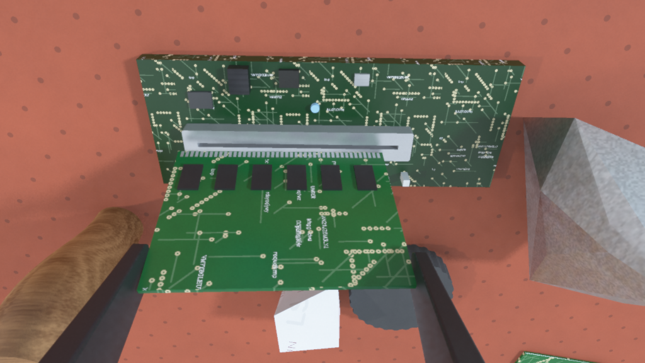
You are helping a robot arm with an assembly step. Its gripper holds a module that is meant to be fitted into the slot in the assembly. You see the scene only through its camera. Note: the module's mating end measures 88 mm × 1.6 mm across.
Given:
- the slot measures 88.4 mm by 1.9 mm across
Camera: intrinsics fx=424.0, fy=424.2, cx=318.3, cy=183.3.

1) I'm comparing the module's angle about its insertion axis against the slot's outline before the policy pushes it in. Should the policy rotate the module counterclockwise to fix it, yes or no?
Yes.

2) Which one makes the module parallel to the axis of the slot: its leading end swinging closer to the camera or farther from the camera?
farther

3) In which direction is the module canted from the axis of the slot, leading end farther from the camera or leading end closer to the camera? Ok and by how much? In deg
closer, 9 degrees

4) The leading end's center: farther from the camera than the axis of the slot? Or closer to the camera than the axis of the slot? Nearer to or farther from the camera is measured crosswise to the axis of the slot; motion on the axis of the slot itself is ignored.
farther

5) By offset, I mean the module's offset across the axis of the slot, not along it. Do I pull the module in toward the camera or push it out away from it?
Pull it in toward the camera, 2 mm.
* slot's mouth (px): (298, 146)
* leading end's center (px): (282, 152)
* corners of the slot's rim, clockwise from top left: (201, 143), (394, 145), (393, 149), (202, 147)
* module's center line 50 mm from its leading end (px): (281, 242)
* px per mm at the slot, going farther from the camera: 2.0
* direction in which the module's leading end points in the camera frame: [-0.06, -0.68, 0.73]
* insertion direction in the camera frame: [-0.01, -0.56, 0.83]
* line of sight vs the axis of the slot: 29 degrees
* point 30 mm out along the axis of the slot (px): (296, 184)
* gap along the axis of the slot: 4 mm
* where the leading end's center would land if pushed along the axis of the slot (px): (282, 148)
